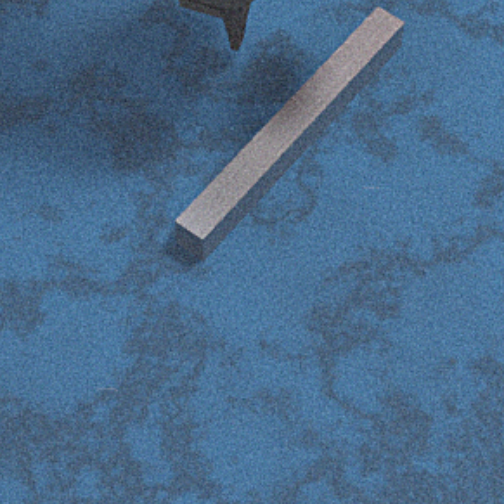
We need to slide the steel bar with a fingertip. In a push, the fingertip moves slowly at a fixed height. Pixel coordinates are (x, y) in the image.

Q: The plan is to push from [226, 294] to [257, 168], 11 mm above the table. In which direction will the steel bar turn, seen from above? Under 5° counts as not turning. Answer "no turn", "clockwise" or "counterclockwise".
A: clockwise
